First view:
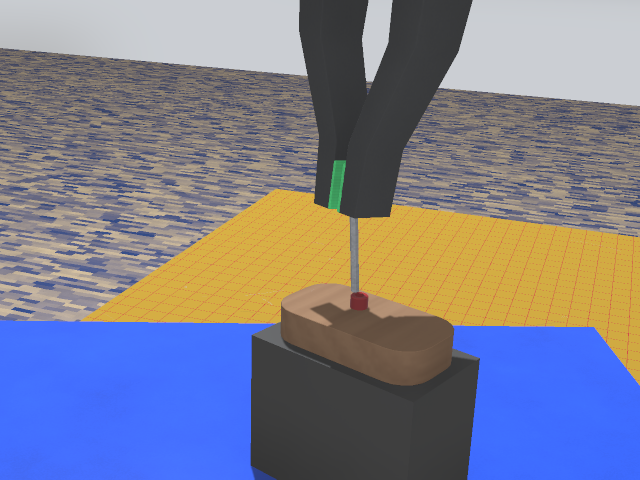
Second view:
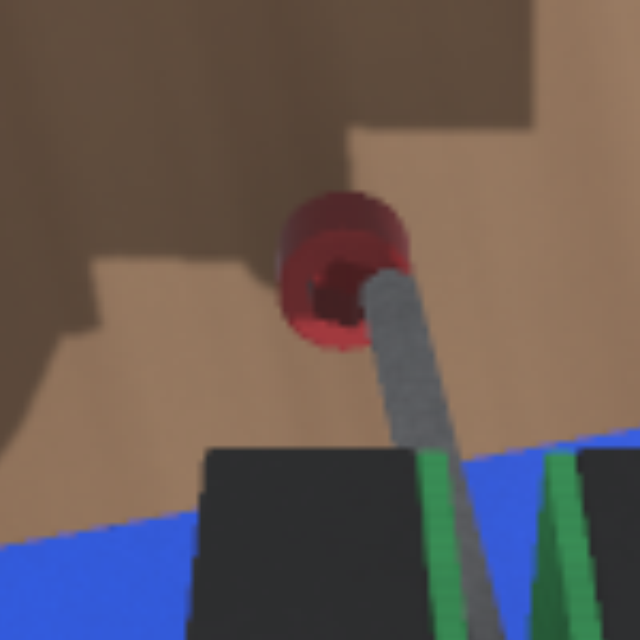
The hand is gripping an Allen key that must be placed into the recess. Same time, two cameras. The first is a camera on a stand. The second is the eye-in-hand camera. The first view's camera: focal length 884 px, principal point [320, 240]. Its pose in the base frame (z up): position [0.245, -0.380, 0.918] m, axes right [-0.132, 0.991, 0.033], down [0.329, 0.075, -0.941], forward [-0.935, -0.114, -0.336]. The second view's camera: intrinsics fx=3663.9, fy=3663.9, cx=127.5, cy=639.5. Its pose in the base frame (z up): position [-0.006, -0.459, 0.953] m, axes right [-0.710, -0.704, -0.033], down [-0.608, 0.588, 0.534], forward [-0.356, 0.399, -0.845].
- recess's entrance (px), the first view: [359, 295]
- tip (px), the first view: [355, 291]
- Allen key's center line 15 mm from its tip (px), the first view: [354, 254]
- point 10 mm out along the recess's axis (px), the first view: [360, 271]
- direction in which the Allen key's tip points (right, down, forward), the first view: [0.03, 0.96, 0.29]
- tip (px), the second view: [389, 293]
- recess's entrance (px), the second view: [345, 293]
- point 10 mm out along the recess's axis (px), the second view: [348, 385]
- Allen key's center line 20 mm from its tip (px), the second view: [433, 481]
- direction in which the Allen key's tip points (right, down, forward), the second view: [-0.04, -0.52, 0.85]
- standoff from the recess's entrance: 0.8 mm
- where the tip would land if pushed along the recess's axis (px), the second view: [388, 286]
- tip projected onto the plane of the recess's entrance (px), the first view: [354, 293]
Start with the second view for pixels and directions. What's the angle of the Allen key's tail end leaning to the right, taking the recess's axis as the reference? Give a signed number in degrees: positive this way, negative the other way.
4
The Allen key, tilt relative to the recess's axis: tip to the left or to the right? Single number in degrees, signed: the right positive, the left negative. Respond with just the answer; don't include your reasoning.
-4
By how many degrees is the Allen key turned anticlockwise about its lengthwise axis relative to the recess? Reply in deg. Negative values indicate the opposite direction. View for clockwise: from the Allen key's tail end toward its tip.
-5
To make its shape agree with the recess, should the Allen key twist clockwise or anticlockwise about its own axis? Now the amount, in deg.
anticlockwise, 5°
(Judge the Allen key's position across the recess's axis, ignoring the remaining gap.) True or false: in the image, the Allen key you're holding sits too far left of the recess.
False
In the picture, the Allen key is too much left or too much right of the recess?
Too much right
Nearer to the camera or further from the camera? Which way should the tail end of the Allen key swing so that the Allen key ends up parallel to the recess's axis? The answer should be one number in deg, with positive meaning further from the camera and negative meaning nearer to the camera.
1
